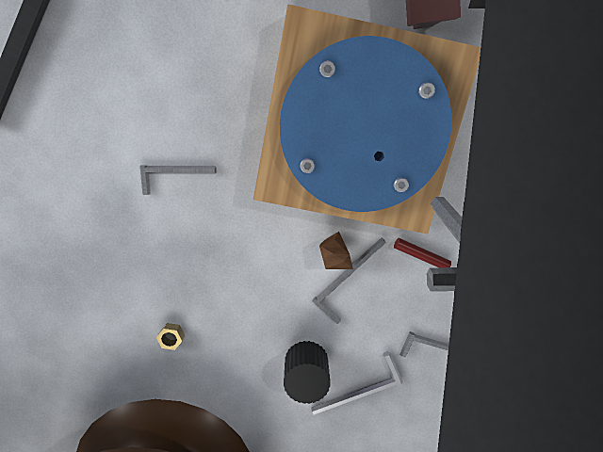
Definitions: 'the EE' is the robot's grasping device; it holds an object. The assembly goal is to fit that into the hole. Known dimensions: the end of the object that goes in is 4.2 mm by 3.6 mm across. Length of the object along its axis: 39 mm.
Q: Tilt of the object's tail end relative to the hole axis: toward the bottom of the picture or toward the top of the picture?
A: down
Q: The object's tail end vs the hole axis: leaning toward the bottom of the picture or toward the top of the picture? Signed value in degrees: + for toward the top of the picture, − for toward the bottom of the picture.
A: -8
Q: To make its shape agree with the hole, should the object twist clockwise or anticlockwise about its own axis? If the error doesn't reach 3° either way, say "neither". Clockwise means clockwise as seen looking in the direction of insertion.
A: clockwise
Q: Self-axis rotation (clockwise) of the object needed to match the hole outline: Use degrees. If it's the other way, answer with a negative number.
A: +11
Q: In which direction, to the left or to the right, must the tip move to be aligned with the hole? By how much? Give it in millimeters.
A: right, 0.2 mm
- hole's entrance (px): [379, 156]
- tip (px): [438, 202]
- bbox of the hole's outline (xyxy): [373, 151, 384, 161]
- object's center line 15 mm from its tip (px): [458, 227]
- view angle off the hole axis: 13°
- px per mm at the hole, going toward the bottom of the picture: 2.2
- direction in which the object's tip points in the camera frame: [-0.03, -0.41, 0.91]
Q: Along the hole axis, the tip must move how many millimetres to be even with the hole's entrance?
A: Hard to tell from nearly end-on: about 77 to 98 mm. A side view would settle it.
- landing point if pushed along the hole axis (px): [378, 156]
